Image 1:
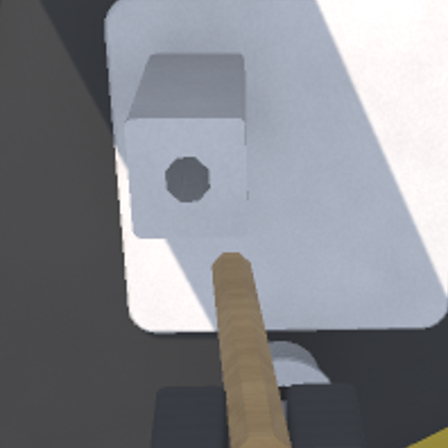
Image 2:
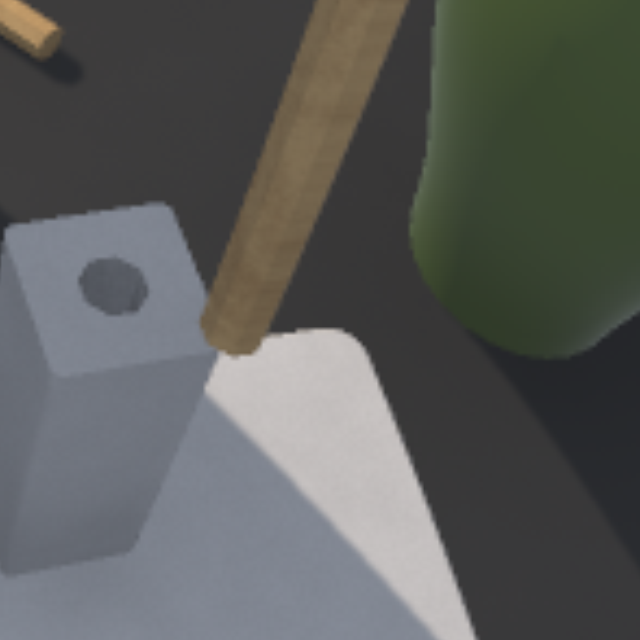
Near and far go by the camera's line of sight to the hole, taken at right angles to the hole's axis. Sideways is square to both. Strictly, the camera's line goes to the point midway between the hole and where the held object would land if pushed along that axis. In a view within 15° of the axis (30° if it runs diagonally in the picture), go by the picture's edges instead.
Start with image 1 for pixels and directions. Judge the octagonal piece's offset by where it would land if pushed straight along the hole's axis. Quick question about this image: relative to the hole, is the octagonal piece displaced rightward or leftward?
It's displaced rightward.
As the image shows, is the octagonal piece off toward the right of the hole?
Yes
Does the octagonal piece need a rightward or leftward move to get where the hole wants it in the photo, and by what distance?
Leftward, 9.0 mm
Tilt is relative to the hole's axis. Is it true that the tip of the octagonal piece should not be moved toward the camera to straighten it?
No
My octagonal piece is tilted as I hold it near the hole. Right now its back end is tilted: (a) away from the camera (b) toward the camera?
b
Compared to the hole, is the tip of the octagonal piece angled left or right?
Left.
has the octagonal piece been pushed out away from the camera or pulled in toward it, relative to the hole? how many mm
pushed out away from the camera, 12.6 mm
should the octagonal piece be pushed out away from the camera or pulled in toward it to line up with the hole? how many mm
pulled in toward the camera, 12.6 mm
